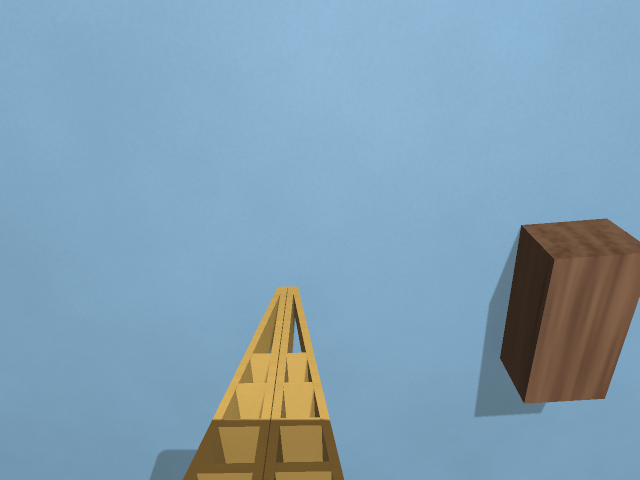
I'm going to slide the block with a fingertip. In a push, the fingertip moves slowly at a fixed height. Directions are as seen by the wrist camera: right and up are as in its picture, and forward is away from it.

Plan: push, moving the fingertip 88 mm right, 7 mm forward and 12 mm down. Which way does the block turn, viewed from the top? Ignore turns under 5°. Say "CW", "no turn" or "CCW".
CCW

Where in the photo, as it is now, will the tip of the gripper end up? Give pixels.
(586, 335)

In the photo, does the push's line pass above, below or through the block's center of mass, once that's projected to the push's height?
Below it

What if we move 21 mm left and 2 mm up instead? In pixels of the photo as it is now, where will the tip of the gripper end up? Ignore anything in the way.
(215, 290)

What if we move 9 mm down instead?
(288, 329)
